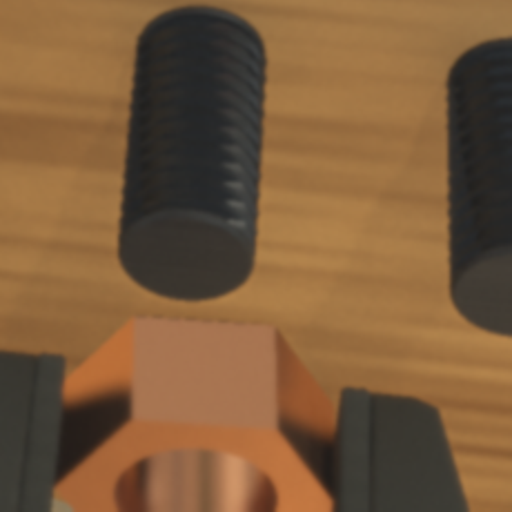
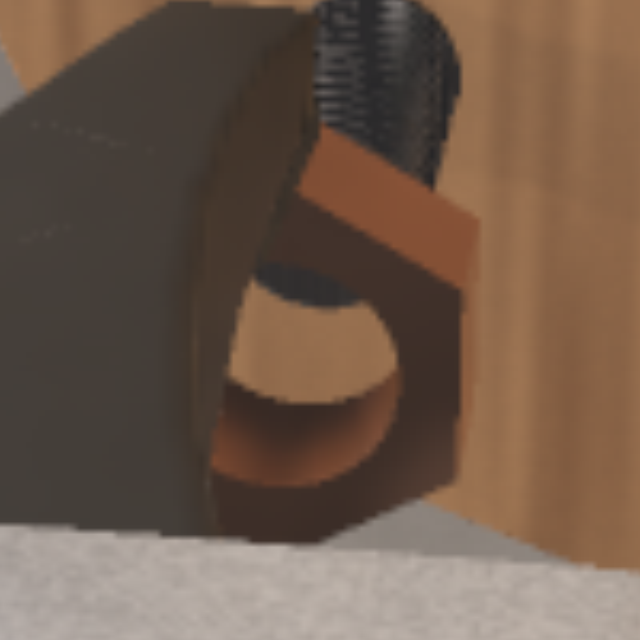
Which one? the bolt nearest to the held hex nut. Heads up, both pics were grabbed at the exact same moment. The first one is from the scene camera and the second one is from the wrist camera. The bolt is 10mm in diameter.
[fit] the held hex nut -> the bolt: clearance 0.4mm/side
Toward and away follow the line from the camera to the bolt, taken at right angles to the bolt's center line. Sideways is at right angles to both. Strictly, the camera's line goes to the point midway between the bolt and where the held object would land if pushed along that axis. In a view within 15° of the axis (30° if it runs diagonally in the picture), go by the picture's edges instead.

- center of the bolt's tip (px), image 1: [185, 260]
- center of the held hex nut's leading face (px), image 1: [195, 391]
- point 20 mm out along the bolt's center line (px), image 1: [167, 500]
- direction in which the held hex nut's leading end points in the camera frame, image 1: [0.08, -0.65, 0.75]
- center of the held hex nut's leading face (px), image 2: [303, 298]
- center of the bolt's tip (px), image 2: [321, 225]
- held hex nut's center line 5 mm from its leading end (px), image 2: [287, 343]
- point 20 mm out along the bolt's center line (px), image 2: [256, 421]
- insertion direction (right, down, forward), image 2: [-0.02, -0.44, 0.90]
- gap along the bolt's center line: 10.6 mm
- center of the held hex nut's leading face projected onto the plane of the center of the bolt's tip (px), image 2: [335, 201]
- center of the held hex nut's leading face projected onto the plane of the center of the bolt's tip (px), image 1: [204, 268]
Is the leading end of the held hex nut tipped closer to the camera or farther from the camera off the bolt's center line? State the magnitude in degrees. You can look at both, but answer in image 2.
farther, 3 degrees
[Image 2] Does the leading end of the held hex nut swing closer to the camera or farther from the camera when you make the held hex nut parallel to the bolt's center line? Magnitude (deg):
closer, 3 degrees
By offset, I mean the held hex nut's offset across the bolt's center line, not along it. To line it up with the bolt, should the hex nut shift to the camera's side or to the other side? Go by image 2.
the other side
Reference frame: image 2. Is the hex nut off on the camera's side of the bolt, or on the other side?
the camera's side
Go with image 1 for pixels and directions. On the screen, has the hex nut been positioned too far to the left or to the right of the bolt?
It has been positioned too far to the right.
